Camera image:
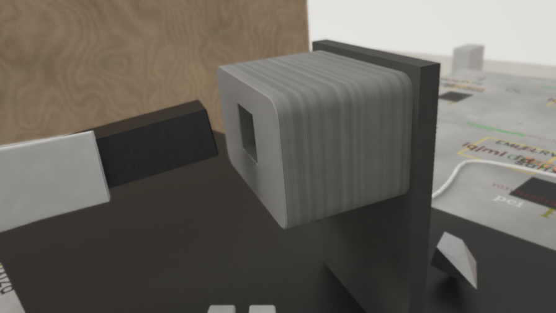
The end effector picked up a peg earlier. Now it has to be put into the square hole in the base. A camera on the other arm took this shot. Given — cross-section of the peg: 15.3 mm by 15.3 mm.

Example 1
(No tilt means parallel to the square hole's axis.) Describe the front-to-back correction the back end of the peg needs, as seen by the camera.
Leaning toward the camera
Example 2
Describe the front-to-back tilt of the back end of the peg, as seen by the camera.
Leaning away from the camera
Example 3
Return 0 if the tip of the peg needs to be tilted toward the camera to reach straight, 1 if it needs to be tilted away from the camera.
1
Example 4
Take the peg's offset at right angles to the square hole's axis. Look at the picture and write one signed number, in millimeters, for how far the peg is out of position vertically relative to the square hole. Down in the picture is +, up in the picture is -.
-4.7 mm
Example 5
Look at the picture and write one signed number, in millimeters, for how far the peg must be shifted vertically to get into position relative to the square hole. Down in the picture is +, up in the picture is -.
+4.7 mm
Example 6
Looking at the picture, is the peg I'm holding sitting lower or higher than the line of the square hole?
higher
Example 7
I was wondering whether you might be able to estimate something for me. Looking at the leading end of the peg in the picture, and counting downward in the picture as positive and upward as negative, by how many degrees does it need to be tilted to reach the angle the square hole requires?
+5°
